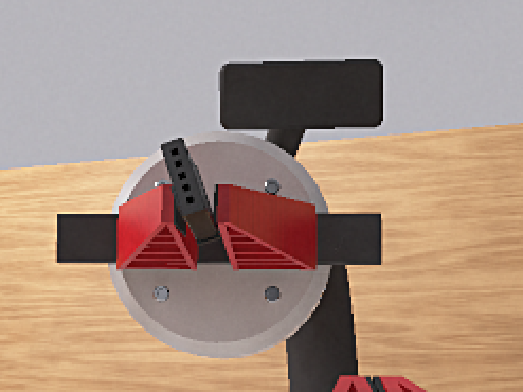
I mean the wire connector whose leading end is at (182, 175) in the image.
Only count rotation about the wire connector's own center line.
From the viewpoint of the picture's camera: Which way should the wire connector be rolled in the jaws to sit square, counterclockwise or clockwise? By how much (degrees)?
clockwise, 18.7°
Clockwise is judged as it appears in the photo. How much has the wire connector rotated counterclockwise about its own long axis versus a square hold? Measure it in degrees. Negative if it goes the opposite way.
+18.7
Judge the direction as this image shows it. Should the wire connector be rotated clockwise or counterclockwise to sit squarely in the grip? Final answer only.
clockwise
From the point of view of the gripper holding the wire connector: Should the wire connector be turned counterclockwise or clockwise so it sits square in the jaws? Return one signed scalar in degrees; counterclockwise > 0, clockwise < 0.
+18.7
